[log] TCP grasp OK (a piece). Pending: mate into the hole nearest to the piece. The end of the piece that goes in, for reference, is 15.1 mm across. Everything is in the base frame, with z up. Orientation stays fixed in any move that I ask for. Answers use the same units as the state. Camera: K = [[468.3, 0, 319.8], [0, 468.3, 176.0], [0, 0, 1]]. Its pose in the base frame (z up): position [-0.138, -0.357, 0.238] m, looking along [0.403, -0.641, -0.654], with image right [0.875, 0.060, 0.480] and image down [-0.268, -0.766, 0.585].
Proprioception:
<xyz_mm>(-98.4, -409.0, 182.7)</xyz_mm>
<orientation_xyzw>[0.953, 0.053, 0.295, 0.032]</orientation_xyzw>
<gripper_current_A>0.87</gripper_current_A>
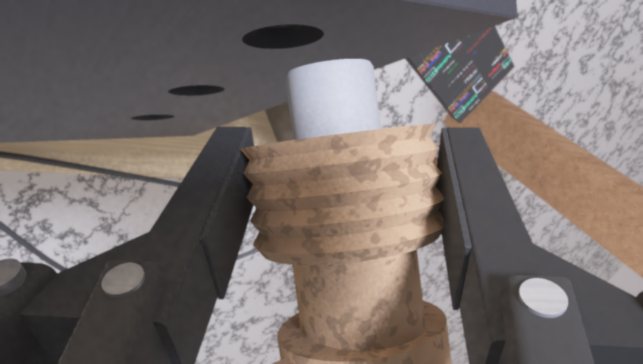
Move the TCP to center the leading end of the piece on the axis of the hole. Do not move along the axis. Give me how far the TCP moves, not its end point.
(-3.1, -7.0, -9.6)

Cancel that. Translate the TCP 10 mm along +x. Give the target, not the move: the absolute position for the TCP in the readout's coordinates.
(-88.4, -409.0, 182.7)

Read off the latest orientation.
[0.953, 0.053, 0.295, 0.032]
